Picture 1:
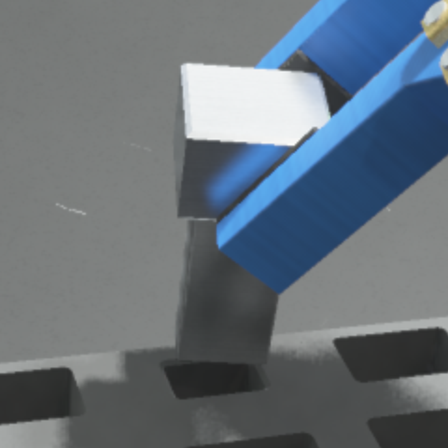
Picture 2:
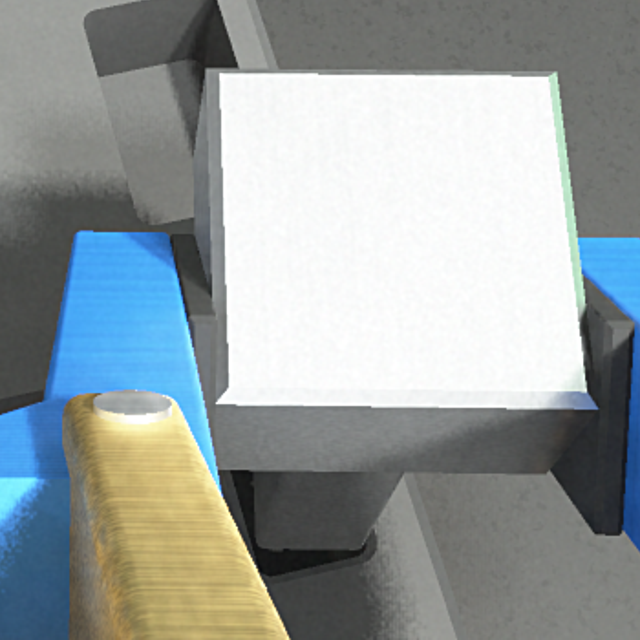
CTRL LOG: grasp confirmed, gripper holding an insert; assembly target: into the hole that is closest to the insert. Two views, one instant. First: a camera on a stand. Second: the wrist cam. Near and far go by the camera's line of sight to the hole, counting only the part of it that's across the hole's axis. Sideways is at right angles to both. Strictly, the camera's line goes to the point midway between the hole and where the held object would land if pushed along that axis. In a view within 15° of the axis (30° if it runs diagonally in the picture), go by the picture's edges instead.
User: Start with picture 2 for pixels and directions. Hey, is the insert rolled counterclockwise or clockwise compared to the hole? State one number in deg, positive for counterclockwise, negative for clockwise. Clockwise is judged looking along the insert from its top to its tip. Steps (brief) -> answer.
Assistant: Across its tip, its midline runs from (260, 456) to (347, 457)
Matched to the hole, that would run from (262, 466) to (345, 446)
So it's rolled about 14° clockwise
=> -14
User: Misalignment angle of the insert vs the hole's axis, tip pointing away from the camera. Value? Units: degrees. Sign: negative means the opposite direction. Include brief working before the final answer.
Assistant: If it were straight, the insert would be seen about 19° from end-on
It's seen about 18° from end-on
Its top leans 19 - 18 = 1° toward the camera, so its tip points away from the camera
=> 1
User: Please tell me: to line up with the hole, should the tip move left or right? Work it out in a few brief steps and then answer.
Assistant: Tip at (304, 456), hole at (288, 469)
Gap along the axis ≈ 6.3 mm
Pushed straight in, it lands at (296, 473)
Its miss has a component of 9.2 px right
Scale that way ≈ 9.43 px/mm
Offset = 9.2 / 9.43 = 1.0 mm
=> left
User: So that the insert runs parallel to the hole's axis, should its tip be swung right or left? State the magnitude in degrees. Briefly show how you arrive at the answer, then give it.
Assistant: Tip at (304, 456)
50 mm back along its center line: (373, 280)
If it were straight, that would be at (384, 278)
The difference has a component of 9.0 px left
At about 12.49 px/mm, that's 9.0 / 12.49 = 0.7 mm
Its top leans asin(0.7 / 50) = 1° that way, so its tip points right
=> left, 1°
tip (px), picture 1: (219, 350)
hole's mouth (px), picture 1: (214, 374)
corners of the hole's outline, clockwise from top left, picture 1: (162, 363), (250, 353), (267, 386), (177, 397)
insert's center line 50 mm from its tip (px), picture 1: (249, 152)
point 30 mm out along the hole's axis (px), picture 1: (230, 263)
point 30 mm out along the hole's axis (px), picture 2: (327, 378)
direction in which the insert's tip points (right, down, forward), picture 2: [0.02, 0.46, 0.89]
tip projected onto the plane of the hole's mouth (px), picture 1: (216, 372)
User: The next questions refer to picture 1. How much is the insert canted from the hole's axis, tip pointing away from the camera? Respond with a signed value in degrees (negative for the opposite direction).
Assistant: 1
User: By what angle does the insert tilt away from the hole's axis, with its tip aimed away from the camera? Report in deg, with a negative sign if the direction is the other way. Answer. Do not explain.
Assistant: 1
